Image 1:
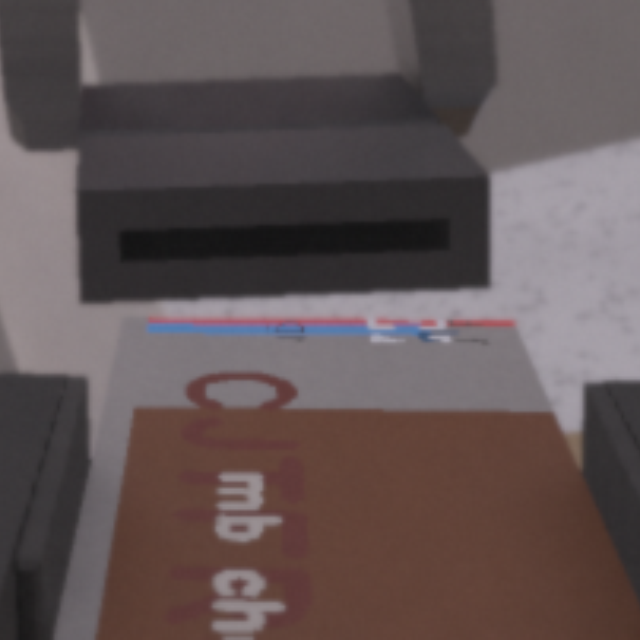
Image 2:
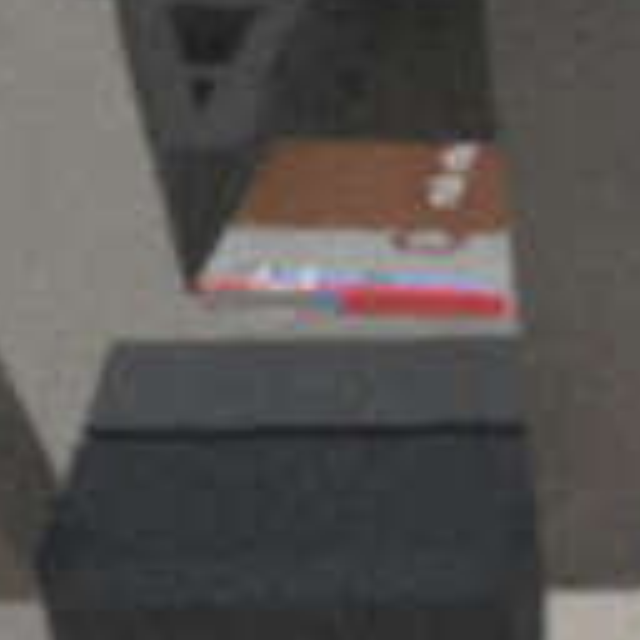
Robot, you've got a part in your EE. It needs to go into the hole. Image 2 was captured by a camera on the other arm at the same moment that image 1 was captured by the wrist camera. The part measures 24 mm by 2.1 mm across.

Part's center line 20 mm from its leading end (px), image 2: (393, 206)
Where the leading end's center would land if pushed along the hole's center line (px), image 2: (336, 394)
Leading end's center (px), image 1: (315, 333)
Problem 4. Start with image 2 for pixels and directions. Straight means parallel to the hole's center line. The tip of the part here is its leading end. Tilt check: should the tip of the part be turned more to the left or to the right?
right
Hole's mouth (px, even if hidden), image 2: (334, 394)
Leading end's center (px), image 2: (352, 302)
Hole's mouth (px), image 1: (284, 240)
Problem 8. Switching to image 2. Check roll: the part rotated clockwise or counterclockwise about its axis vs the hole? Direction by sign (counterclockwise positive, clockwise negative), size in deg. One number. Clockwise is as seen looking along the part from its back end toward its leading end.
0
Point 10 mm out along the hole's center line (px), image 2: (344, 335)
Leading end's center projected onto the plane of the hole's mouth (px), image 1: (282, 240)
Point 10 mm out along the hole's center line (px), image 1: (303, 294)
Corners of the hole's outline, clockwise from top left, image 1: (119, 230), (449, 218), (449, 250), (120, 262)
